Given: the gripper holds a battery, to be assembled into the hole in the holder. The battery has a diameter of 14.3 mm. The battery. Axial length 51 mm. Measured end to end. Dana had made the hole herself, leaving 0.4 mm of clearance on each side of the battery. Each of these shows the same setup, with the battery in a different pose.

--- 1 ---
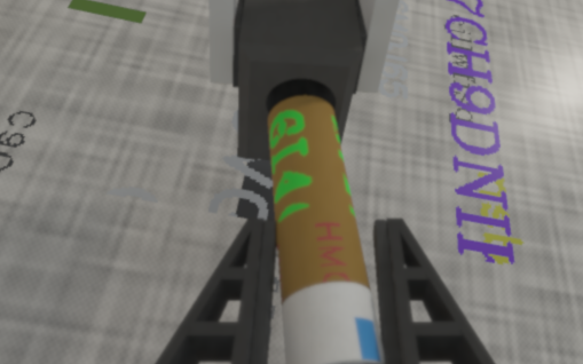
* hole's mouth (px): [301, 103]

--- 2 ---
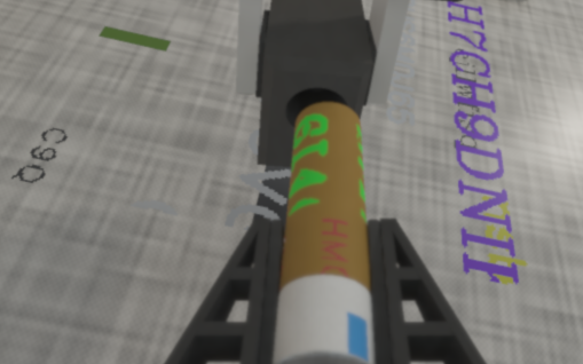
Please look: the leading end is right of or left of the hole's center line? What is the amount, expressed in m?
0.0025 m right
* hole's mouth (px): [317, 112]

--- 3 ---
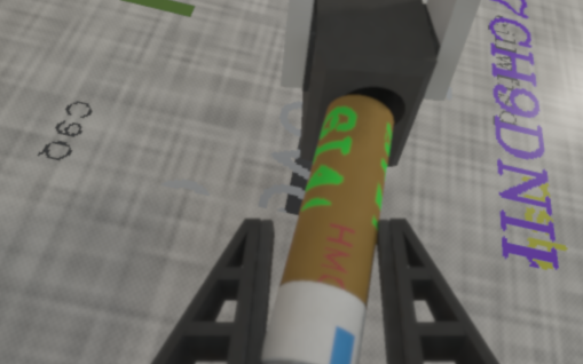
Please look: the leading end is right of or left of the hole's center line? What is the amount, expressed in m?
0.0024 m left
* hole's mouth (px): [370, 110]
